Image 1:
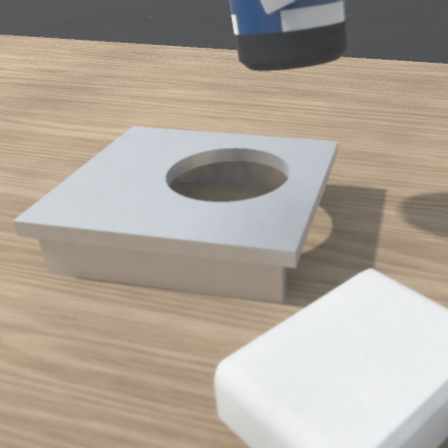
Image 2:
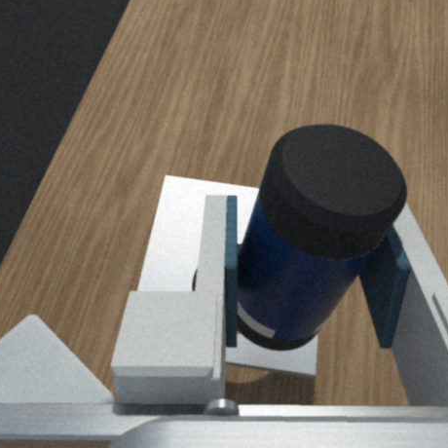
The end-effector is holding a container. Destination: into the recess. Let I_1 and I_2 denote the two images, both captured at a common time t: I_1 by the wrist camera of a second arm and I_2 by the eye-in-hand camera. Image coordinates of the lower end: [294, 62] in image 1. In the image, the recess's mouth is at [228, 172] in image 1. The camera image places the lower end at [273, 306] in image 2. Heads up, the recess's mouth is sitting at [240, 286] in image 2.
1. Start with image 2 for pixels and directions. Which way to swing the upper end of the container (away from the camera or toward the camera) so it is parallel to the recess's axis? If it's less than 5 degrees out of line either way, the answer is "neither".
toward

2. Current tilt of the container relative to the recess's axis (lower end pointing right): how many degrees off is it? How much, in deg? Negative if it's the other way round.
-5

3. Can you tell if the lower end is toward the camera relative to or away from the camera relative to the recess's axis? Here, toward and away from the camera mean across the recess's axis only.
toward
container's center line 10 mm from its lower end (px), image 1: [289, 19]
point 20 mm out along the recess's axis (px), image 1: [222, 99]
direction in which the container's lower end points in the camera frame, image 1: [0.12, 0.90, 0.43]
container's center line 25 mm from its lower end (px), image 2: [297, 257]
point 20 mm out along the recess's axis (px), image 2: [244, 260]
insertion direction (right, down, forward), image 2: [-0.05, 0.51, 0.86]
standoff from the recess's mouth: 27.5 mm
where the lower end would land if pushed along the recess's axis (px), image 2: [263, 337]
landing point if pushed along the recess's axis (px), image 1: [295, 162]
